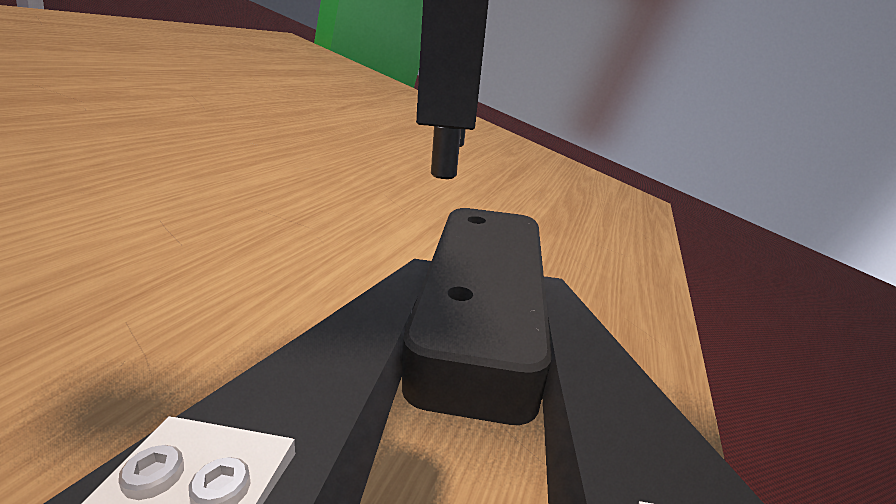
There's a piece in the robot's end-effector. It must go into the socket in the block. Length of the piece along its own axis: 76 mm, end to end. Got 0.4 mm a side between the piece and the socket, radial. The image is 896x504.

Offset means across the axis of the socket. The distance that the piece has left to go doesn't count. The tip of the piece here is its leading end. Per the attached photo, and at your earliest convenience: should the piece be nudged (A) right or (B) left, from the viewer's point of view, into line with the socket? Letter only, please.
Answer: A

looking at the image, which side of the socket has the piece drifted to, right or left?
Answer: left

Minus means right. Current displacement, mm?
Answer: 7.8 mm

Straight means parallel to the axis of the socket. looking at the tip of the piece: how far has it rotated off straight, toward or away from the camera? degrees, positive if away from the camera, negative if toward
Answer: -6°

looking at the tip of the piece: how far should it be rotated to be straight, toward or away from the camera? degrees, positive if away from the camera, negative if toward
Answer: +6°

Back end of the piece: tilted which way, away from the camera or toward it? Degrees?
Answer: Away from the camera, 6°
